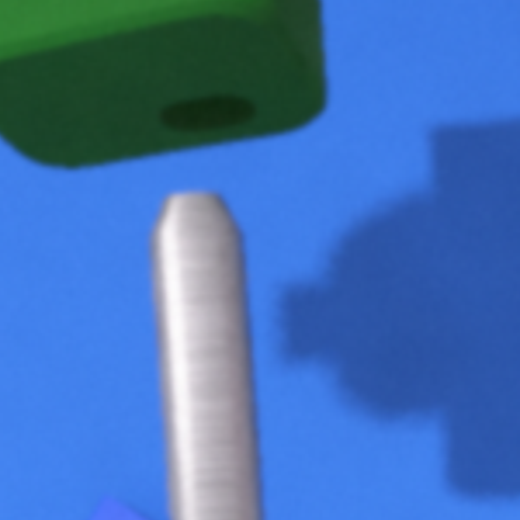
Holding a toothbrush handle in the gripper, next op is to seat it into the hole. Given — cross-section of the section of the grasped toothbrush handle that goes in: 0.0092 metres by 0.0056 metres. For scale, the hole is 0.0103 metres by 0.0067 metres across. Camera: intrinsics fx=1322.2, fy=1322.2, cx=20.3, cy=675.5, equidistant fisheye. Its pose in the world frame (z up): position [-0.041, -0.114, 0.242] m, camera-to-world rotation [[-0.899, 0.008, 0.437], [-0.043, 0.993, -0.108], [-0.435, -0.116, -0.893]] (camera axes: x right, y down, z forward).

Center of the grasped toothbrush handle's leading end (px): [192, 196]
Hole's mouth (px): [207, 113]
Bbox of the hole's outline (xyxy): [159, 94, 256, 132]
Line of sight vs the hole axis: 61 degrees
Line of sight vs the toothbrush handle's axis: 78 degrees
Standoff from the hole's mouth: 11.7 mm
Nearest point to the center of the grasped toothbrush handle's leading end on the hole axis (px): [209, 214]
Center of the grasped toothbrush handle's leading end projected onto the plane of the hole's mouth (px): [190, 93]

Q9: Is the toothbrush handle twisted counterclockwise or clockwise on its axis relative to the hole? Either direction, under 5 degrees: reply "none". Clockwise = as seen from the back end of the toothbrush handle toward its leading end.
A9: Clockwise

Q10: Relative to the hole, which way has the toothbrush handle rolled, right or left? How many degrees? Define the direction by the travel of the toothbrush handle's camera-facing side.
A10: Right, 19 degrees

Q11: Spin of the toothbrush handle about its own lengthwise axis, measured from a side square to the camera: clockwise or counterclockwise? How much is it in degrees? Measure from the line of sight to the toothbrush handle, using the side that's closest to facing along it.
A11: Counterclockwise, 1 degree

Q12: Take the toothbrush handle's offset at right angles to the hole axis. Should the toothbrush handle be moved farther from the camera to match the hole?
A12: Yes

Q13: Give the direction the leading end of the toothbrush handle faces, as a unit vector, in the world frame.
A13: [0.00, -0.96, 0.27]

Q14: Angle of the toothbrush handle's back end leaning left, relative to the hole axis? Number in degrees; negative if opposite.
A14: -4

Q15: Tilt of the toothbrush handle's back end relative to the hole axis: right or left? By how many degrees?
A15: Right, 4 degrees

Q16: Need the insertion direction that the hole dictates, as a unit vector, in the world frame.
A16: [0.00, -1.00, 0.03]

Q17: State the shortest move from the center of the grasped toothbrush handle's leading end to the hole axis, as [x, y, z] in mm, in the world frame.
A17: [-0.2, -0.1, -4.6]

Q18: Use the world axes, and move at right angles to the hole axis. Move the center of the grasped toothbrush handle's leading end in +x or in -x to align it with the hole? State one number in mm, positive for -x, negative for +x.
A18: 0.2

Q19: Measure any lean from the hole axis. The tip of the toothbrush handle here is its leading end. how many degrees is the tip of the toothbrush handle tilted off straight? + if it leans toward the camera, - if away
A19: +13°

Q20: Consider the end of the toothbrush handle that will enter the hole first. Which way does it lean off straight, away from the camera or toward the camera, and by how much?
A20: Toward the camera, 13°
